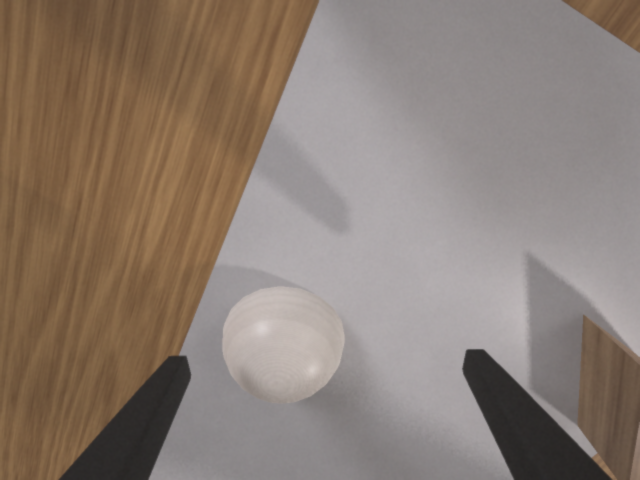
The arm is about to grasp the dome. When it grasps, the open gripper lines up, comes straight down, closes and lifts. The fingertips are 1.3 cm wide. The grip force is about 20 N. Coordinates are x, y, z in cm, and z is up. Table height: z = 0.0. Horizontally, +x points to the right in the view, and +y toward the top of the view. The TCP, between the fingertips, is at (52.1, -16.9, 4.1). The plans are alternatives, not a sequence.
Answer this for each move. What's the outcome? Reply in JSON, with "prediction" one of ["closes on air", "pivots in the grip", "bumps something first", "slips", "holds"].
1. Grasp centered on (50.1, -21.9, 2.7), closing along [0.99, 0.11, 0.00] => {"prediction": "closes on air"}
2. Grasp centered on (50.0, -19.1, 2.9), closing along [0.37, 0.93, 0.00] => {"prediction": "slips"}
